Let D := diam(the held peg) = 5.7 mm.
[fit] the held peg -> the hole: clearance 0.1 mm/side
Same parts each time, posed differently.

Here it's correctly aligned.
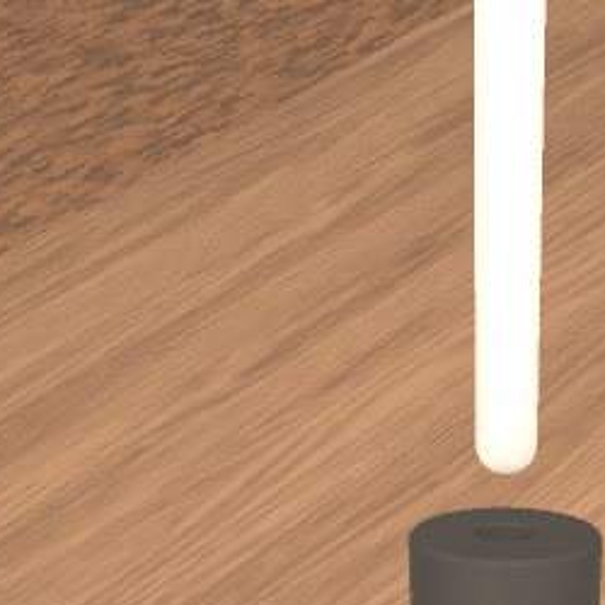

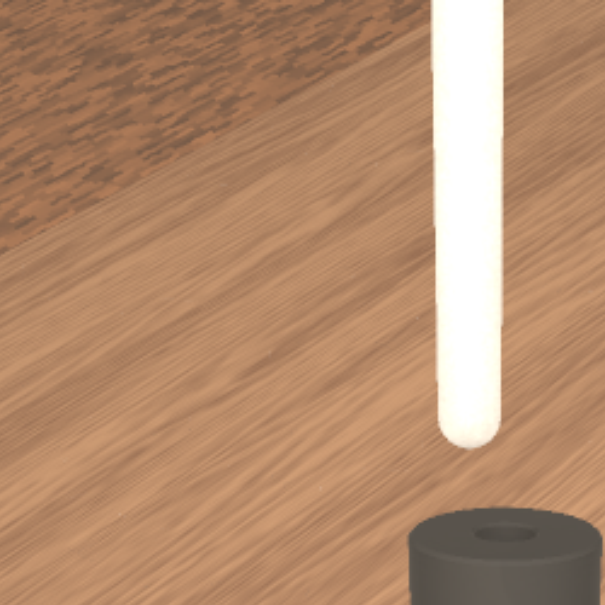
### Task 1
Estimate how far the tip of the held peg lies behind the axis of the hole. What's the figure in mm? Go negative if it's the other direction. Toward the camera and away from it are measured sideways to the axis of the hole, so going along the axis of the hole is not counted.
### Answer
-1

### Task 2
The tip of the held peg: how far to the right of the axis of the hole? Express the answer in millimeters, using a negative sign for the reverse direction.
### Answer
-3

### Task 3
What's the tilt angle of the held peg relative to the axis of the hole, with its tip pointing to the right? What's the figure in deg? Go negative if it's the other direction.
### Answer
0

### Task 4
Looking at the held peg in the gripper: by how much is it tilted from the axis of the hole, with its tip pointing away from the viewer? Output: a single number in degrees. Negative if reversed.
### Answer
0
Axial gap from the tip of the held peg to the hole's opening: 8 mm

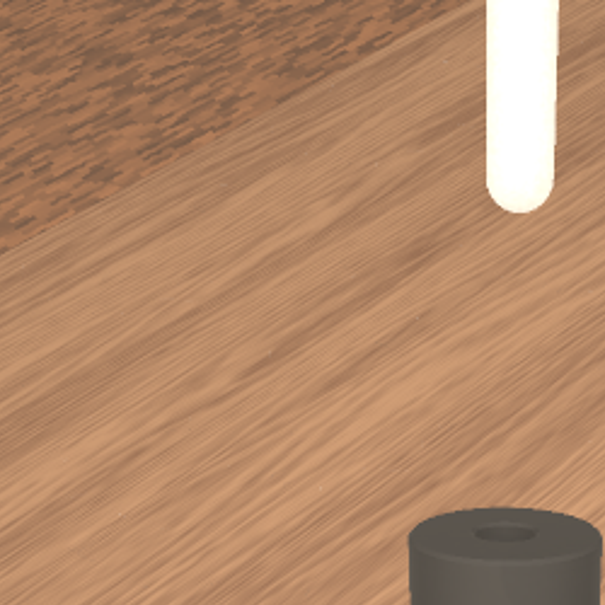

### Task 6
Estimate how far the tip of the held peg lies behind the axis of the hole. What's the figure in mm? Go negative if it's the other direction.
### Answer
-1

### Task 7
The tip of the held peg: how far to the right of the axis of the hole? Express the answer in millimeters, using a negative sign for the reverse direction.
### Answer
+1

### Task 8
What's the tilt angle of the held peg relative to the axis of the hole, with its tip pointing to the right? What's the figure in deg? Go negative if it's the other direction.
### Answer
0

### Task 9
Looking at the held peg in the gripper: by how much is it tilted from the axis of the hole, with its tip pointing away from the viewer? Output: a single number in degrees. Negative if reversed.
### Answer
0
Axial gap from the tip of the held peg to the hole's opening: 28 mm

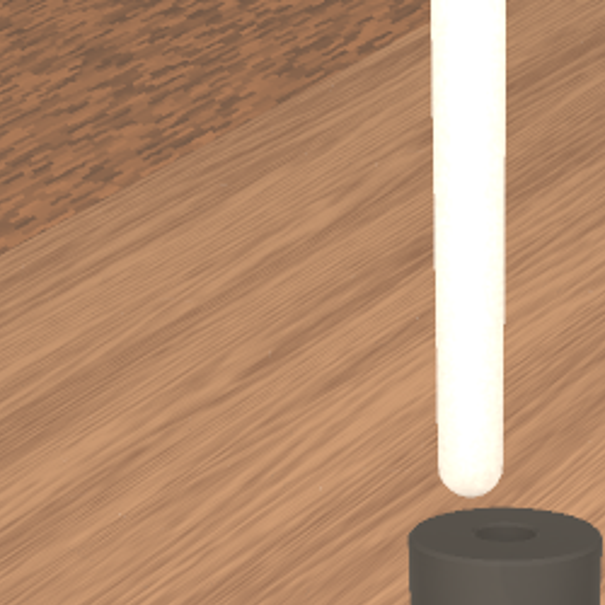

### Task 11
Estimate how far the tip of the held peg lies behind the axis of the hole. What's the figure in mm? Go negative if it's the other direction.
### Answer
-5

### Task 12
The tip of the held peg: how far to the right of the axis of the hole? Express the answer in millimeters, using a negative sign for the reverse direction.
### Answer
-3

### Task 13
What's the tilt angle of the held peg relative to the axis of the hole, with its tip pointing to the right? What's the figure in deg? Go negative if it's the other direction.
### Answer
0

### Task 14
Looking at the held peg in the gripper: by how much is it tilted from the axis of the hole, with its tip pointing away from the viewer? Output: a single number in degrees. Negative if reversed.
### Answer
0
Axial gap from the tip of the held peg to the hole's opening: 5 mm

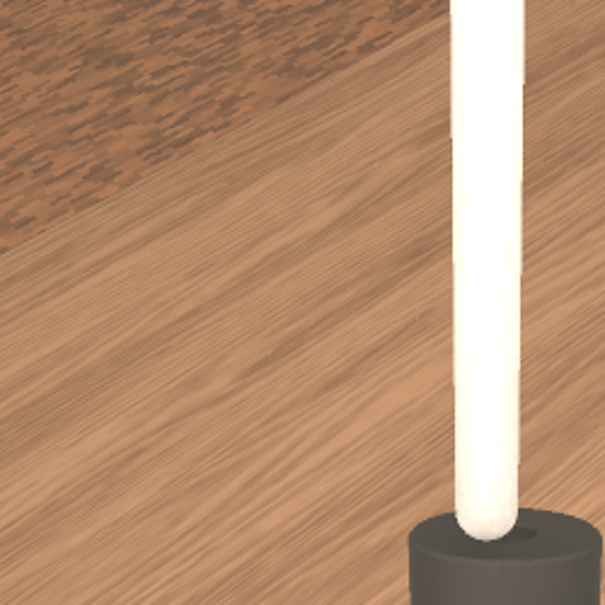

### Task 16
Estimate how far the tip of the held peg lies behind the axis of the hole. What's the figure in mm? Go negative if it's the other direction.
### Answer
-3

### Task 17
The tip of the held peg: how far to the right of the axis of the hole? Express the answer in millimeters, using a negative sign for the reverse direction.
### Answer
-2

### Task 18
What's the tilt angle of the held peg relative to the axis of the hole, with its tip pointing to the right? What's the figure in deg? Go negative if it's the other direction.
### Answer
0

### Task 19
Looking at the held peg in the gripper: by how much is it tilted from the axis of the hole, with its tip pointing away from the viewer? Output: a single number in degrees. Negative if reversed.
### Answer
0
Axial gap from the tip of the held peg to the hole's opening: 0 mm

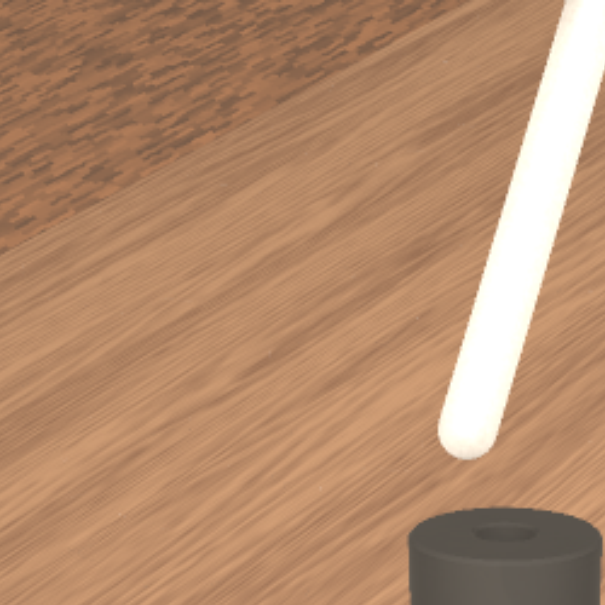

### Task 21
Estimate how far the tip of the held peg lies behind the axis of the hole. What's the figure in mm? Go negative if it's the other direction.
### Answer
+3

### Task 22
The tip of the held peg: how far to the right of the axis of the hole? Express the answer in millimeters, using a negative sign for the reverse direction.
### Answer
-4

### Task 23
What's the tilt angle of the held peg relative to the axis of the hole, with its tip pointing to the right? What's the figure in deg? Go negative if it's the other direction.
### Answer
-16

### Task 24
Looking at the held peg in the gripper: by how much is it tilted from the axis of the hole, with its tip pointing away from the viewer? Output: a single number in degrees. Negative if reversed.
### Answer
-25
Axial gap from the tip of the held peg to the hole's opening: 6 mm

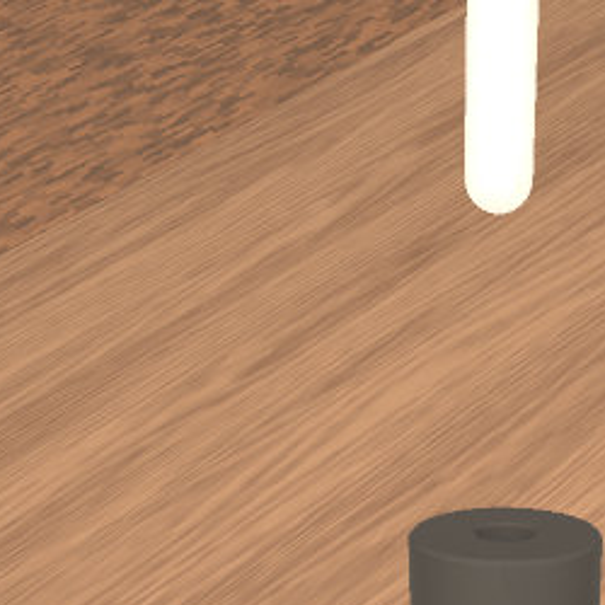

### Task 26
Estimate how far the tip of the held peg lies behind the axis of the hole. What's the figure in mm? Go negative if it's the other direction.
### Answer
-1

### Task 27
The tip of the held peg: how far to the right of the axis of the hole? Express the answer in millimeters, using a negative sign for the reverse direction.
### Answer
-1

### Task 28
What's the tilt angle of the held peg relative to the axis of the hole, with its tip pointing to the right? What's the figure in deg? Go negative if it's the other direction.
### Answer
-1

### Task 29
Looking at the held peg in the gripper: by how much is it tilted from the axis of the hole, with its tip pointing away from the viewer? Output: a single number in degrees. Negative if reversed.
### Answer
-2
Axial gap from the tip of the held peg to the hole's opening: 28 mm

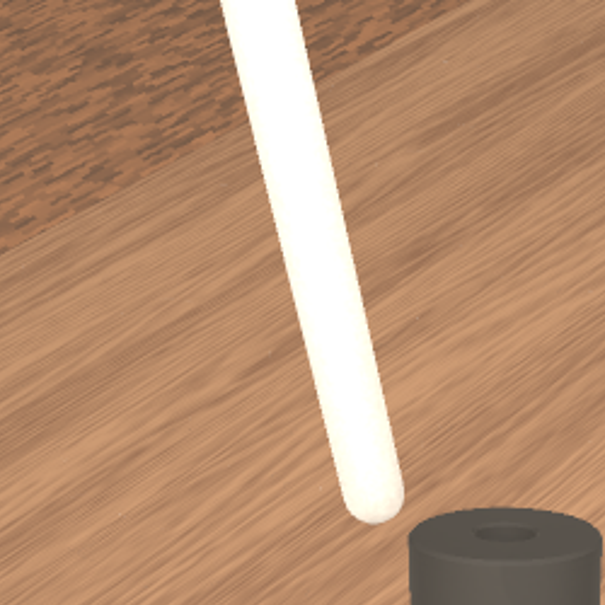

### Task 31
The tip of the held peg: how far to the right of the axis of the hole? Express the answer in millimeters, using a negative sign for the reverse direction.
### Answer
-12

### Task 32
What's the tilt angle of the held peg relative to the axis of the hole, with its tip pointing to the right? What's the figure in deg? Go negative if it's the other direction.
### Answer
+11

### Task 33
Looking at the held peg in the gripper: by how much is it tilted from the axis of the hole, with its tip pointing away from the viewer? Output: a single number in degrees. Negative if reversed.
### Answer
0
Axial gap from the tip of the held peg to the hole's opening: 1 mm
